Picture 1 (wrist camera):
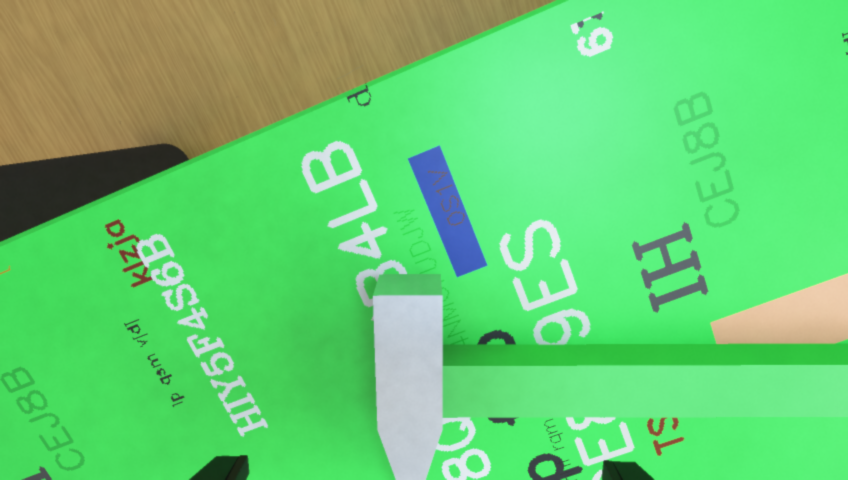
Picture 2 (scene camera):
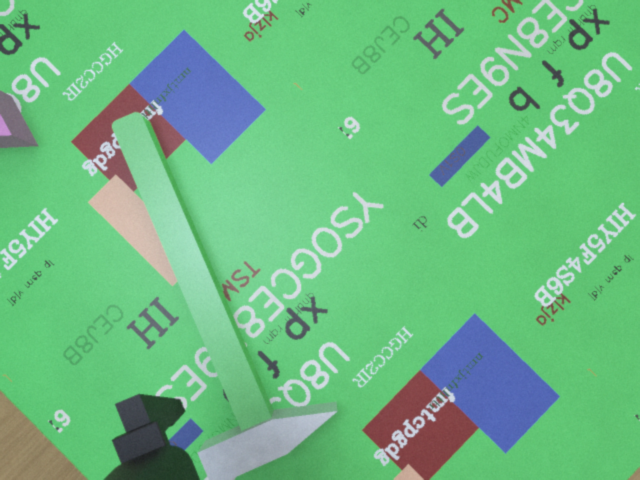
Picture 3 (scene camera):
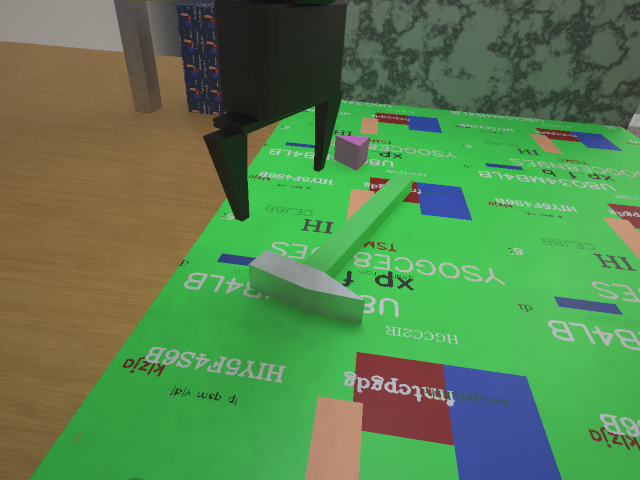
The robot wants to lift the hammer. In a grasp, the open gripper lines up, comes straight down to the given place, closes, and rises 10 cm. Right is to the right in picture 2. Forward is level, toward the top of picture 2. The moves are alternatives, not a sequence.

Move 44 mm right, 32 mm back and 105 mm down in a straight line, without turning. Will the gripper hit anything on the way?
Yes

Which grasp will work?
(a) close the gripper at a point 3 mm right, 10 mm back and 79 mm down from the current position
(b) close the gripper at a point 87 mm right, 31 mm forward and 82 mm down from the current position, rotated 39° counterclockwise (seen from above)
(a)

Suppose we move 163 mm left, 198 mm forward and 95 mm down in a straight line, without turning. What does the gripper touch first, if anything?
The triangular block

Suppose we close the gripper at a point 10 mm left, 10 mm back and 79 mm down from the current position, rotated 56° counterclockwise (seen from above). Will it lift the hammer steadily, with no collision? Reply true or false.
false

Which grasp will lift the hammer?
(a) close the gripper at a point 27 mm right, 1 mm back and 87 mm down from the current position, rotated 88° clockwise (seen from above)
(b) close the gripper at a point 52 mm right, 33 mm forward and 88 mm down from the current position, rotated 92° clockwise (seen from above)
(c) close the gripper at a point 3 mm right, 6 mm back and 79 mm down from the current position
(c)

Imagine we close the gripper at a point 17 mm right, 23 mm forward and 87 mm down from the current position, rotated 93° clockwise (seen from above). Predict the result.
It's held firmly, and lifts cleanly.

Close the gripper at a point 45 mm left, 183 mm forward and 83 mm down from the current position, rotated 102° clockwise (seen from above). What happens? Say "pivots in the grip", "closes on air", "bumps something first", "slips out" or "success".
pivots in the grip

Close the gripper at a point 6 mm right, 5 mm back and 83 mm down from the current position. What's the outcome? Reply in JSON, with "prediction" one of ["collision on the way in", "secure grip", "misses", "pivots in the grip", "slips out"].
{"prediction": "secure grip"}

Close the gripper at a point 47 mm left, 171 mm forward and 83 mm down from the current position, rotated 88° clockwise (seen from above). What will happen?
It swings in the fingers, since they grip too far from its center of mass.
